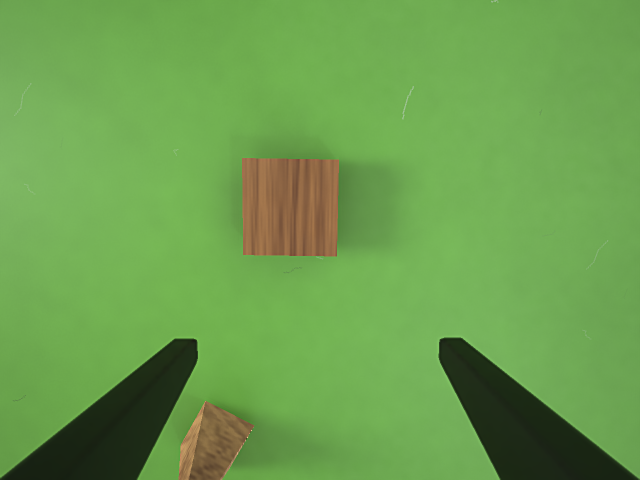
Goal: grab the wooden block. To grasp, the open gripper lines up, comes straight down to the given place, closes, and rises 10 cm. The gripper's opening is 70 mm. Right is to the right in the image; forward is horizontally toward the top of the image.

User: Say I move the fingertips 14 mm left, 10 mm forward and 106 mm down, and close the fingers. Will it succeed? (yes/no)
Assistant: yes
